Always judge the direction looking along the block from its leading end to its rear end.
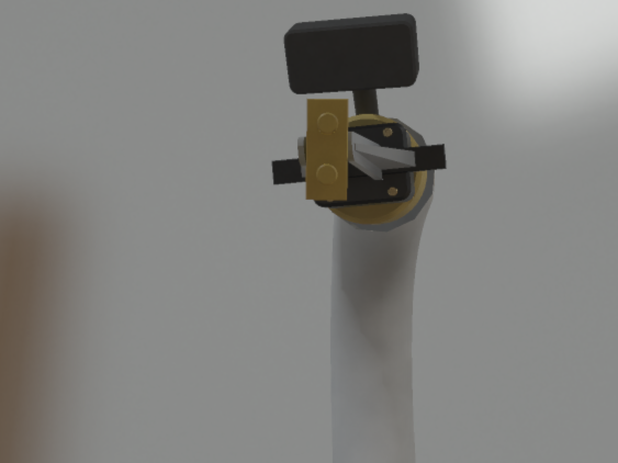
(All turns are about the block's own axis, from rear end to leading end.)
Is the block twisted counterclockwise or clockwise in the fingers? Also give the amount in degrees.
6° clockwise
